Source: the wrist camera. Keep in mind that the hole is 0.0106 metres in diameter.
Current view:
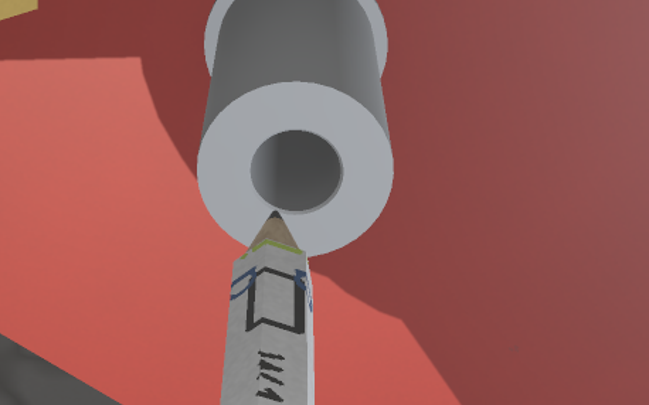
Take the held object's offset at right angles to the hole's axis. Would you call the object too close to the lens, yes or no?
No

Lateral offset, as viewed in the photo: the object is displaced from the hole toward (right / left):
Left

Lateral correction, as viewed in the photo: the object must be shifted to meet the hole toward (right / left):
Right
